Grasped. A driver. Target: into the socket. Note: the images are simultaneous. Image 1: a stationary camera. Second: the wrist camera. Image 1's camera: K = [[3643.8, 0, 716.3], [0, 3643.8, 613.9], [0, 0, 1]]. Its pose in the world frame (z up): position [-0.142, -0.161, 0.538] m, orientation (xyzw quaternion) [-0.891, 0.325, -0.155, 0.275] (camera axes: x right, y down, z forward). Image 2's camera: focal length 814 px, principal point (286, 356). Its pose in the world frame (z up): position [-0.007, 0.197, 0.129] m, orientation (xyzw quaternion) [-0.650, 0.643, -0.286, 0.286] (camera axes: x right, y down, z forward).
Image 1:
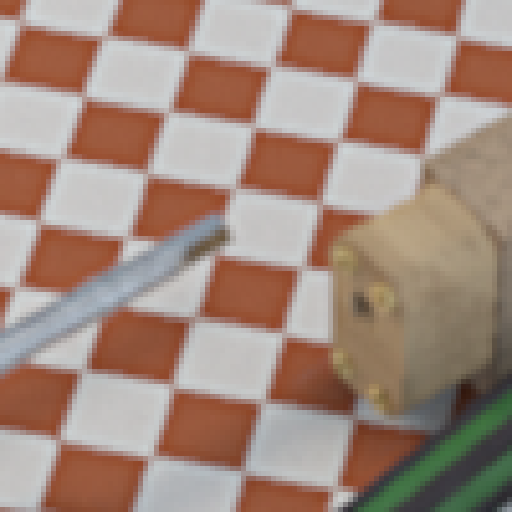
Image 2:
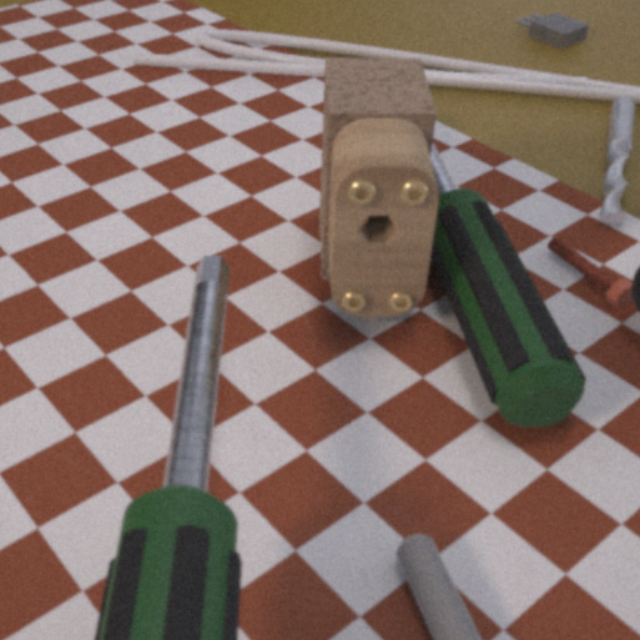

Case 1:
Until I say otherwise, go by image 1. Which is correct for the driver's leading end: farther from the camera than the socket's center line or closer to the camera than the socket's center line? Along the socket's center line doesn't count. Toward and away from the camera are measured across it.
farther
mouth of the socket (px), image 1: (363, 310)
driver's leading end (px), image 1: (223, 228)
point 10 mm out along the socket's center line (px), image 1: (320, 335)
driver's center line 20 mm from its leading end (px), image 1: (137, 276)
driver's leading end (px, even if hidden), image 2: (213, 266)
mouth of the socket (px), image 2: (378, 230)
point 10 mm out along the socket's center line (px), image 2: (382, 257)
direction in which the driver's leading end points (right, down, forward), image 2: [0.01, -0.67, 0.74]
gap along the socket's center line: 4.6 mm
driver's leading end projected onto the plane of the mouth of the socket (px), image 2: (215, 253)
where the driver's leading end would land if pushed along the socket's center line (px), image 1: (242, 218)
